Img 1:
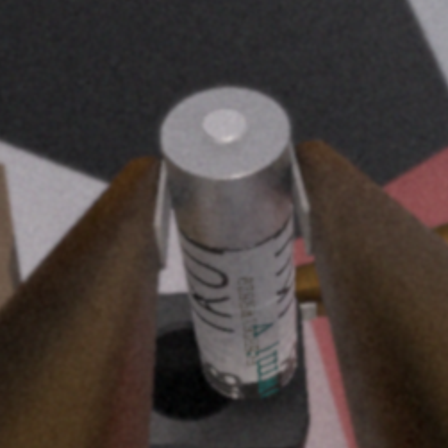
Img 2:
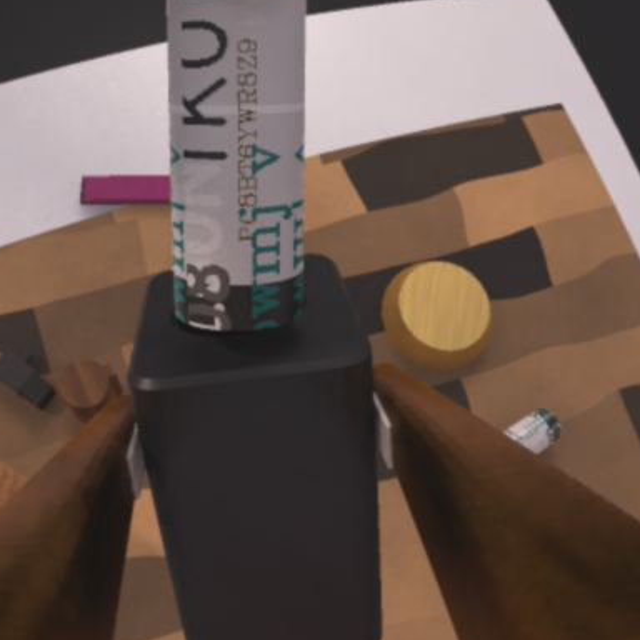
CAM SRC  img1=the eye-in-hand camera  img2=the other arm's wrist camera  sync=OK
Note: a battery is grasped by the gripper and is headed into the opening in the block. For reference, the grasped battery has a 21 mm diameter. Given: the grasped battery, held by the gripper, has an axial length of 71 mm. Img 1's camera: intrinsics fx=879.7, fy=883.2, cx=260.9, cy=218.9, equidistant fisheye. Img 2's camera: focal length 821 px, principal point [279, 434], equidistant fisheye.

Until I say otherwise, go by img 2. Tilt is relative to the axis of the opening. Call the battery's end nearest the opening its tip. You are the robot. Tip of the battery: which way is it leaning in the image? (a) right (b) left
b
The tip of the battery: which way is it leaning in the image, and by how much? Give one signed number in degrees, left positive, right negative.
6°
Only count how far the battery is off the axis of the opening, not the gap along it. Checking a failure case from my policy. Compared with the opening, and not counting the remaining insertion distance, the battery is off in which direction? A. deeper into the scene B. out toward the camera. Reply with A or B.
B
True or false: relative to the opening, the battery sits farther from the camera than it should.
False
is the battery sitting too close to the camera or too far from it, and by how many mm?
too close to the camera, 13.9 mm
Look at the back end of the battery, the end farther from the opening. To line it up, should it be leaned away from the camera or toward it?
Toward it
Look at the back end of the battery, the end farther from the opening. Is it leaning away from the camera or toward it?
Away
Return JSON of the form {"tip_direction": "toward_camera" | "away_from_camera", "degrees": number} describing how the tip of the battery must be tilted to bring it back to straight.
{"tip_direction": "away_from_camera", "degrees": 4}
